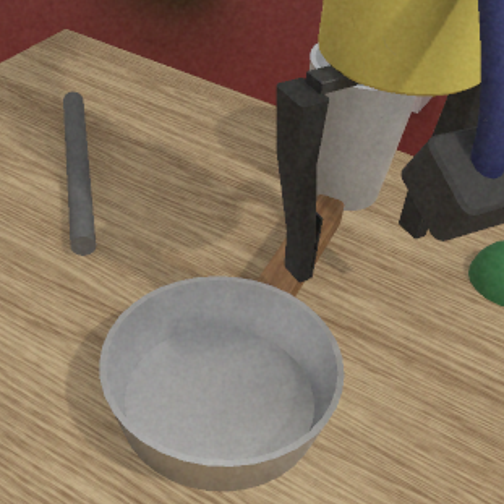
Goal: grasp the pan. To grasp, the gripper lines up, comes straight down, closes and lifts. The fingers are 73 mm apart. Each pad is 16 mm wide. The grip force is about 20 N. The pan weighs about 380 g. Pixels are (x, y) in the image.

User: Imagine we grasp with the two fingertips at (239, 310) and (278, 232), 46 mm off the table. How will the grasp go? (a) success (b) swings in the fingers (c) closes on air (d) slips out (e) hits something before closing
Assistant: c
